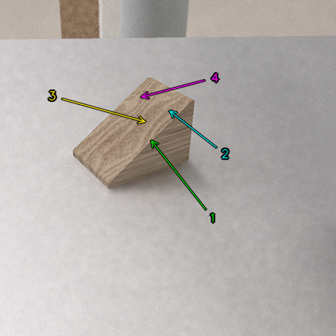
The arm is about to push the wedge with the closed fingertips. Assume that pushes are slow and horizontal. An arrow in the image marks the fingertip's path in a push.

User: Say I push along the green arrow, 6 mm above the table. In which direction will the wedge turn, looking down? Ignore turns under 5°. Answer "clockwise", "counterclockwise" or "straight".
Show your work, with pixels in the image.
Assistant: The push goes from (205, 209) to (151, 140).
In the image, it goes mostly up.
The center of mass is at (141, 134). Projected to the push's height, it's at (141, 144).
The push's line passes right of the center of mass.
Pushing up, right of the center of mass, turns it counterclockwise.
Answer: counterclockwise
